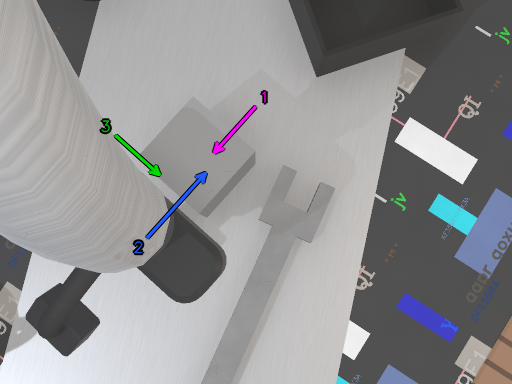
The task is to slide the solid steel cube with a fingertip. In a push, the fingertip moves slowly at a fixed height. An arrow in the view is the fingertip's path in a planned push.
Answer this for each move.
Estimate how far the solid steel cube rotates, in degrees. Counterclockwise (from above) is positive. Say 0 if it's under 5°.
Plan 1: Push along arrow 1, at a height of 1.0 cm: 0
